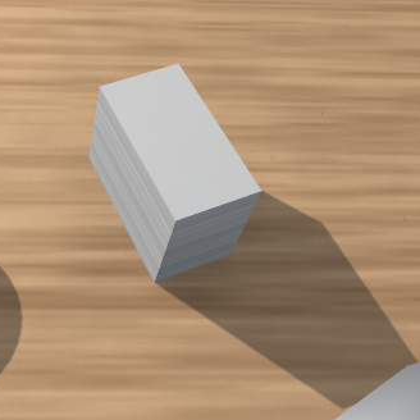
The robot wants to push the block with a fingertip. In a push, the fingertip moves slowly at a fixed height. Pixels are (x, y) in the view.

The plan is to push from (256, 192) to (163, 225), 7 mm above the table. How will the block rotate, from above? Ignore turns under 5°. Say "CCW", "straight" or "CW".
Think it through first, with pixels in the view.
In the view, it goes mostly left.
The center of mass is at (166, 172). Projected to the push's height, it's at (160, 194).
The push's line passes below the center of mass.
Pushing left, below the center of mass, turns it clockwise.
Answer: CW
